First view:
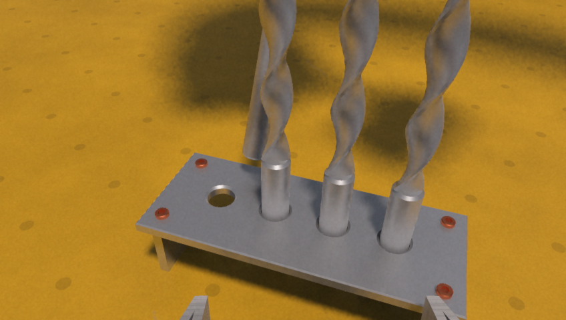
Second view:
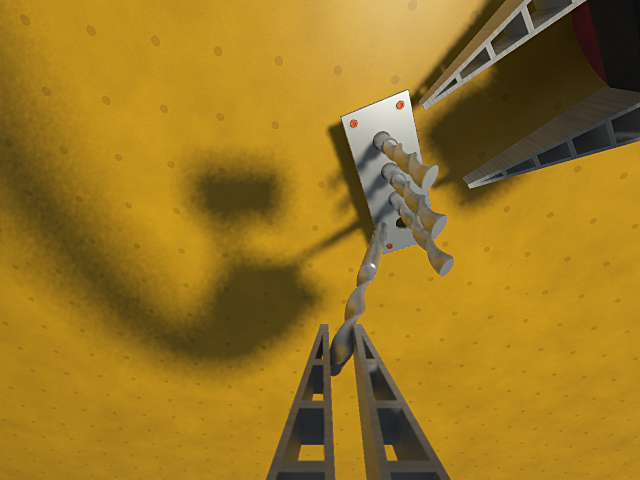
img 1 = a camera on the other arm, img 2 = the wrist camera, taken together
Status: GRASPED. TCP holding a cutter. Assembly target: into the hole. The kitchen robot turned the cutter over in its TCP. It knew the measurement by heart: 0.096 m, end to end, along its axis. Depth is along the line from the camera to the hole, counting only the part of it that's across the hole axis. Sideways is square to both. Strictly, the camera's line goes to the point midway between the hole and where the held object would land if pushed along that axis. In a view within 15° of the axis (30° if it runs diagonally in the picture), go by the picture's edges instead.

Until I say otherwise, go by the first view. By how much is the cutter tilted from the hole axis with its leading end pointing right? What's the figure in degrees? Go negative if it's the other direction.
-12
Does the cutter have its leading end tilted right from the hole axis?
no
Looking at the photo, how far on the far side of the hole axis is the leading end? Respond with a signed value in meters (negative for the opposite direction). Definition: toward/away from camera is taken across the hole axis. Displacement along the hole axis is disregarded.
0.0093
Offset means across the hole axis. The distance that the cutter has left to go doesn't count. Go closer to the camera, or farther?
Closer.
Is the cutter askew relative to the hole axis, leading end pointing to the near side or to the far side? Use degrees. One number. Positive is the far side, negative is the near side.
-17
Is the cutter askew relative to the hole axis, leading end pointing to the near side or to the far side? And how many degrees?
near side, 17 degrees
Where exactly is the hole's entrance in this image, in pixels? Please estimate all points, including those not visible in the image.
[221, 195]
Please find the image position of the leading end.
[254, 156]
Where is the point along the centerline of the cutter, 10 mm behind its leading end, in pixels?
[259, 125]
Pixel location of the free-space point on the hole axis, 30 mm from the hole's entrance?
[213, 111]
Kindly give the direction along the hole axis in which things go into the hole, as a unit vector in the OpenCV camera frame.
[-0.02, 0.78, 0.62]
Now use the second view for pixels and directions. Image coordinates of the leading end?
[382, 227]
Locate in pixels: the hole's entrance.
[402, 223]
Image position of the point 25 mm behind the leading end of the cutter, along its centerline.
[375, 249]
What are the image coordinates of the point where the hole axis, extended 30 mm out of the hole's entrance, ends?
[418, 247]
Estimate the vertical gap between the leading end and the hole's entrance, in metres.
0.0072 m
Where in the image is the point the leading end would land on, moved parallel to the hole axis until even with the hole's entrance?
[380, 222]
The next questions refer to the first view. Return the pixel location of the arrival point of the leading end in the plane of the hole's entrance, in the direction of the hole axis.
[254, 173]
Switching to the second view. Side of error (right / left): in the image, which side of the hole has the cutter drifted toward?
Left
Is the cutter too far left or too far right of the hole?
left
